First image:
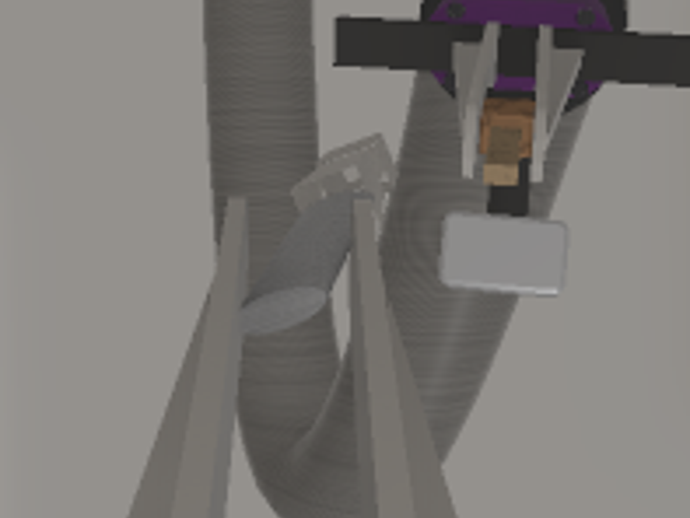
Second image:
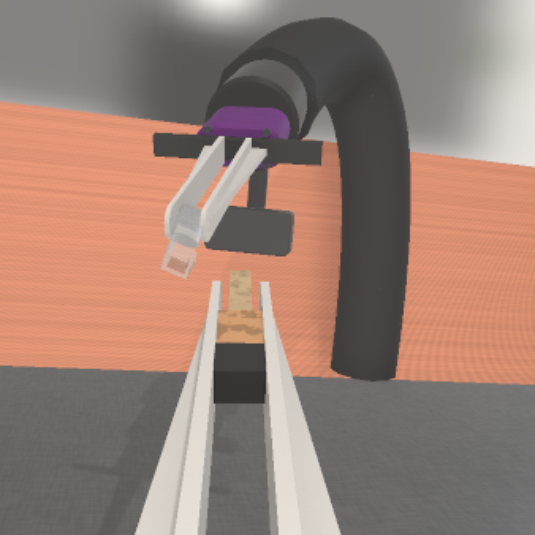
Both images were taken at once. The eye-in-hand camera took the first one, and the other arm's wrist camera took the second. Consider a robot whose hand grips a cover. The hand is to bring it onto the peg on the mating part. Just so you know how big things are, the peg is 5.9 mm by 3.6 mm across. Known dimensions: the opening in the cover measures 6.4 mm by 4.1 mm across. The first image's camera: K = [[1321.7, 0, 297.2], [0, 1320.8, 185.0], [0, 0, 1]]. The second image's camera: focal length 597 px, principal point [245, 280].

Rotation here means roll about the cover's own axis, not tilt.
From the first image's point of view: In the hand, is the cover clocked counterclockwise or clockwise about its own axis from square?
counterclockwise
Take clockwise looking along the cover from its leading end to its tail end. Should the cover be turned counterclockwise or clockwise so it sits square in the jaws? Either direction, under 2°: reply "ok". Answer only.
counterclockwise
